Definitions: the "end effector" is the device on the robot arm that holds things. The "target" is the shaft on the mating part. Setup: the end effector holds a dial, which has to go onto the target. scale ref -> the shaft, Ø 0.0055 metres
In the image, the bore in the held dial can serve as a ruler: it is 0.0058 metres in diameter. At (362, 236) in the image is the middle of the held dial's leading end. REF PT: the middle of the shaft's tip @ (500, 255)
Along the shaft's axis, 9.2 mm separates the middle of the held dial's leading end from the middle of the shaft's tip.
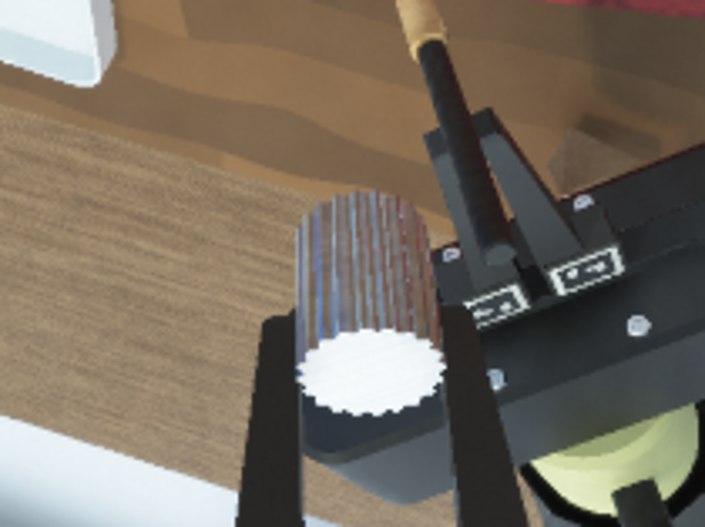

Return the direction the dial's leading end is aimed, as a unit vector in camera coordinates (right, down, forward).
[-0.04, -0.67, 0.74]
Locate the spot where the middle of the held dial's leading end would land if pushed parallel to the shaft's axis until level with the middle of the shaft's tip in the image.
(352, 185)
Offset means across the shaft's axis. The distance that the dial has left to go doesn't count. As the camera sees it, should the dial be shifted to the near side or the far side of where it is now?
the far side
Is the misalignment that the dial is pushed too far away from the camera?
No
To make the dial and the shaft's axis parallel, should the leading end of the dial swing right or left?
left
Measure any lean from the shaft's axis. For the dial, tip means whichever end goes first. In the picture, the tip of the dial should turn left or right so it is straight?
left
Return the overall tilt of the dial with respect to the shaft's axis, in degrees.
6
